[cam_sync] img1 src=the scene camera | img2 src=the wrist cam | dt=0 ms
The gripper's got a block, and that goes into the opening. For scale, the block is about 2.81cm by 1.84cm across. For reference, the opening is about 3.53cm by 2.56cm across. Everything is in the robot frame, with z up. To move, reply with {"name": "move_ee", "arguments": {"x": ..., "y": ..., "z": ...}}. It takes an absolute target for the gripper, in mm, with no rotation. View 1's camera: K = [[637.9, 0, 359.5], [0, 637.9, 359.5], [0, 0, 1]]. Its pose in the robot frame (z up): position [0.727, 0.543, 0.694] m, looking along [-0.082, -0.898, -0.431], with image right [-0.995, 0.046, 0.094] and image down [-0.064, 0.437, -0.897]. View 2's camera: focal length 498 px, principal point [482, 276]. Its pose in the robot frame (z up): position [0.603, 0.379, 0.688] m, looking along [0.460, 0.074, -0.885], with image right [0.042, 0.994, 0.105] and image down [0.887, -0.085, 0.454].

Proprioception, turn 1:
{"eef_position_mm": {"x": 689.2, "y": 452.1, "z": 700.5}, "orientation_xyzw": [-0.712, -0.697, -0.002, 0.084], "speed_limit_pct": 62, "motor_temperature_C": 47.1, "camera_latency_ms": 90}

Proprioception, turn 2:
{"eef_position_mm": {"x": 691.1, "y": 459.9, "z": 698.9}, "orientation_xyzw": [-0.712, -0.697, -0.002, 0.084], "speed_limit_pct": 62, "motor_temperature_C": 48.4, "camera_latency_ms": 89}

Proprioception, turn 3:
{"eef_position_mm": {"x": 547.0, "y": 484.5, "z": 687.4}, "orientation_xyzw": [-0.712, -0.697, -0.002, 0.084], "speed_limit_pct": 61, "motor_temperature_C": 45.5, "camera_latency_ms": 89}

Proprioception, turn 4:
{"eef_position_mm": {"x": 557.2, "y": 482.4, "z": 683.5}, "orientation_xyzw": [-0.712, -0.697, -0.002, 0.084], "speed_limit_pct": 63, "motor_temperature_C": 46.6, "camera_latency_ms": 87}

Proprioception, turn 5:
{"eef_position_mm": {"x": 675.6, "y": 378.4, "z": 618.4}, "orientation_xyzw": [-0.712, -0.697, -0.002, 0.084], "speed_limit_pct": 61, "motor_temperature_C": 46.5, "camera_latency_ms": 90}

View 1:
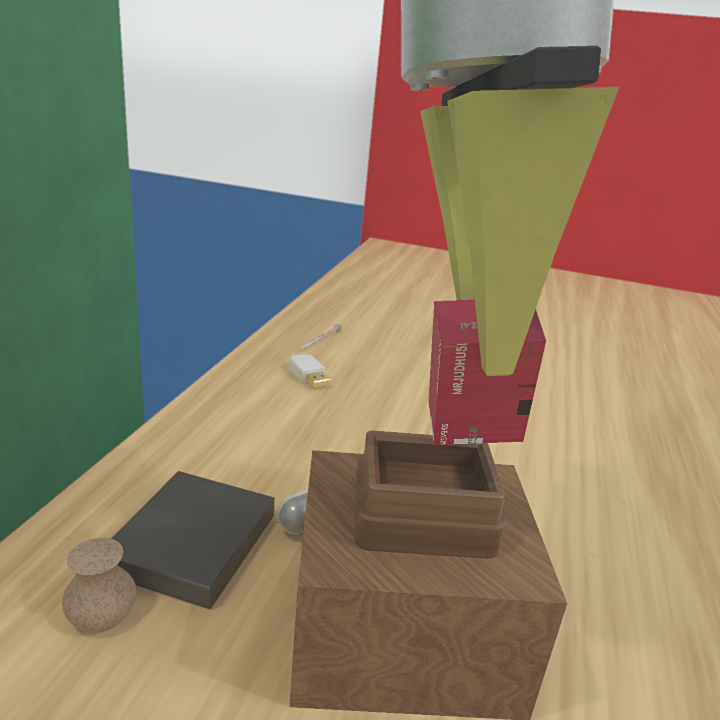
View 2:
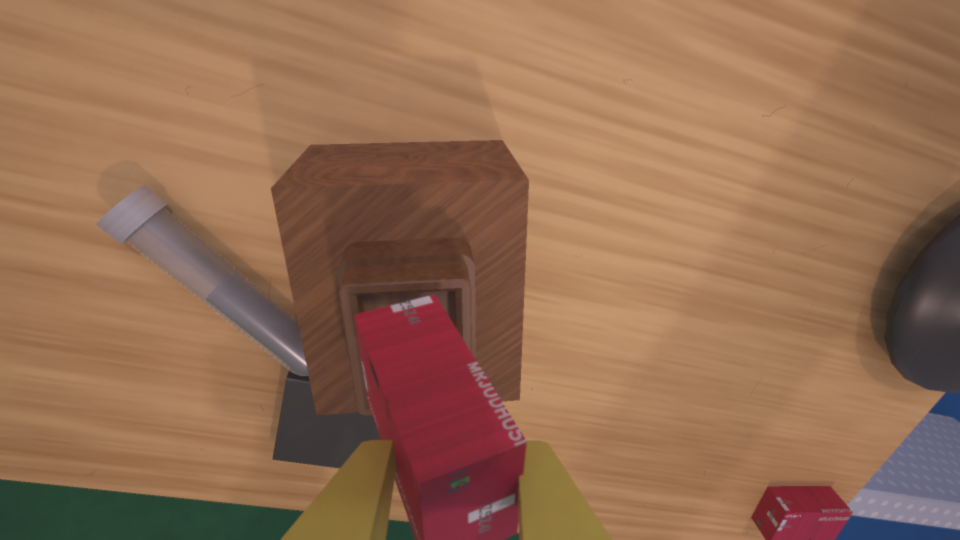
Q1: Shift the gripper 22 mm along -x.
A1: {"name": "move_ee", "arguments": {"x": 653.6, "y": 378.4, "z": 618.4}}

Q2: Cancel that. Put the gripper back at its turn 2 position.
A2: {"name": "move_ee", "arguments": {"x": 691.1, "y": 459.9, "z": 698.9}}
